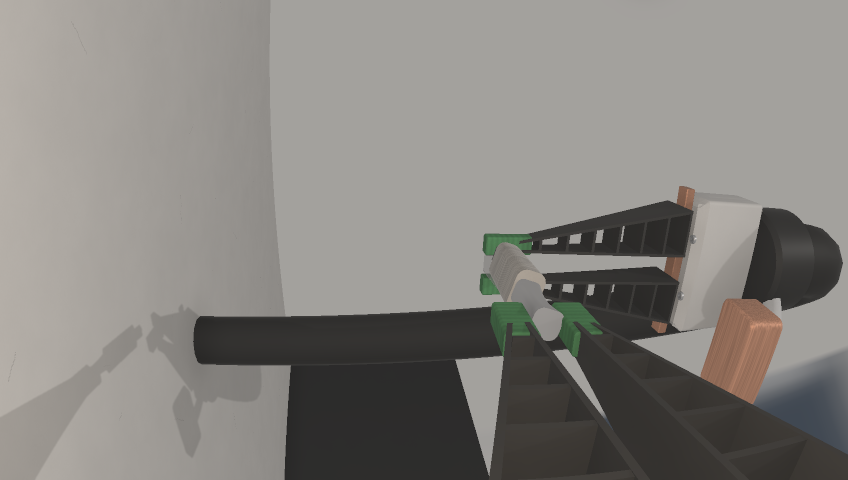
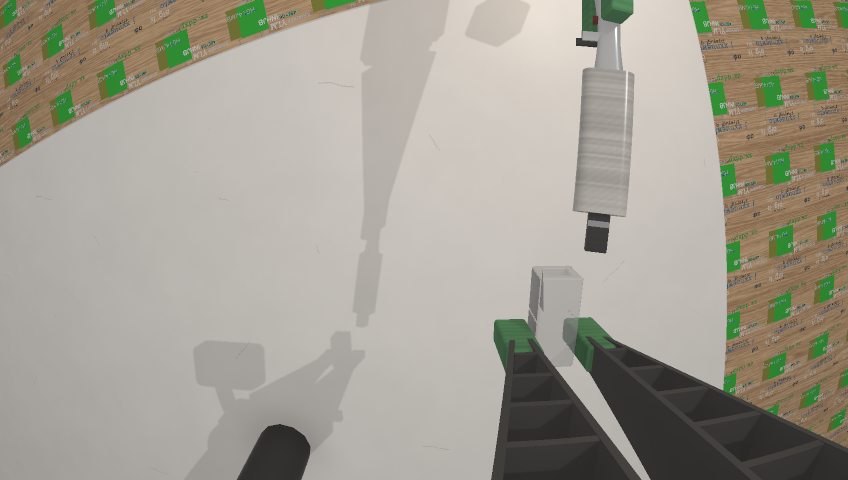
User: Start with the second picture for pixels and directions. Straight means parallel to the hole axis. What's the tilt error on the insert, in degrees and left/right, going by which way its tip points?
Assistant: 2° left

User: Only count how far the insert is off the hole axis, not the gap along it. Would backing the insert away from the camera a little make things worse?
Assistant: Yes

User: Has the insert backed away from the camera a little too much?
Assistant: Yes

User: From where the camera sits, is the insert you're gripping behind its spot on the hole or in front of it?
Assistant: Behind

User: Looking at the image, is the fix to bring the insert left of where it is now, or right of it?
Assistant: The fix is to bring it left.

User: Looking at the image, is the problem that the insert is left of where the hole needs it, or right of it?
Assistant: It's right of it.

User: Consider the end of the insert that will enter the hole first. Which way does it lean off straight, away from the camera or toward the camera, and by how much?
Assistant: Toward the camera, 11°
